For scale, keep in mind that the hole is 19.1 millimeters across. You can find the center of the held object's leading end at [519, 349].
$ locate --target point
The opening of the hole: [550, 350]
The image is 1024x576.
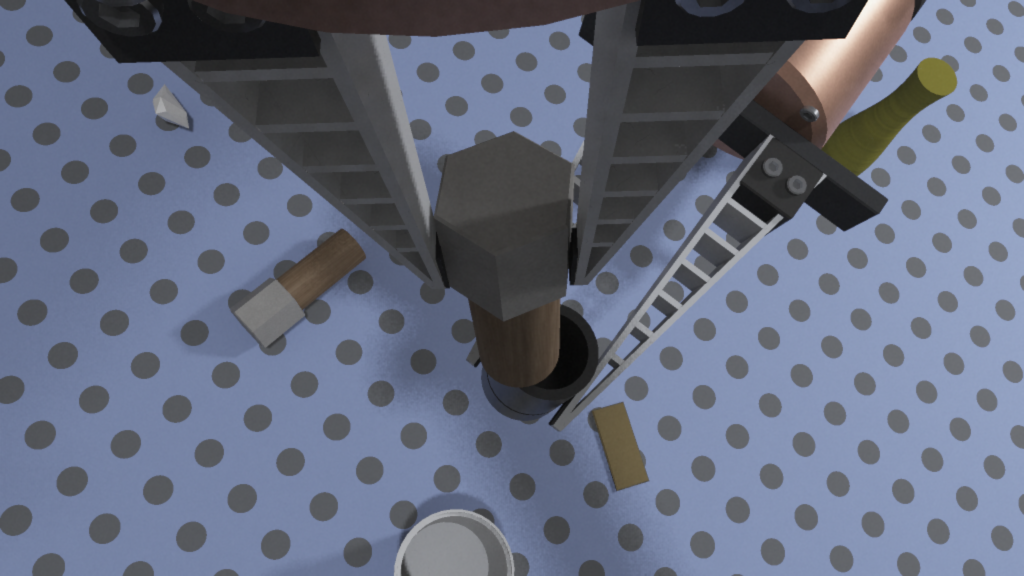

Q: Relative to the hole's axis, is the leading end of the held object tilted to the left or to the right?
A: right
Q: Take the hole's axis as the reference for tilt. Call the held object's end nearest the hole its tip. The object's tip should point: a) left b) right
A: a
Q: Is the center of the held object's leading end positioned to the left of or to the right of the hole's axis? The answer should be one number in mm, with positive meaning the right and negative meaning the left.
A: -8.1
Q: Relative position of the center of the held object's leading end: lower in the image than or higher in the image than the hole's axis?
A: lower
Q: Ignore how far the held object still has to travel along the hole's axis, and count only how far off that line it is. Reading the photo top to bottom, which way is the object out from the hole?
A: Toward the bottom
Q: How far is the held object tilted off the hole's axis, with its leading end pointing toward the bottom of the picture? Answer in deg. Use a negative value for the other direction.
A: 11.0
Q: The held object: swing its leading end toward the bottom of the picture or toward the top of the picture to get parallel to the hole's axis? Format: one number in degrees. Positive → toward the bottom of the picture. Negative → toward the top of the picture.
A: -11.0
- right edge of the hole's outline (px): [588, 351]
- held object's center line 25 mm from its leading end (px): [514, 300]
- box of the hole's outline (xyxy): [511, 312, 588, 389]
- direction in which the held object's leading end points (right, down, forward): [0.05, 0.48, 0.88]
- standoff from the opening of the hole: 3.1 mm
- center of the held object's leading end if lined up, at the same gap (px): [552, 347]
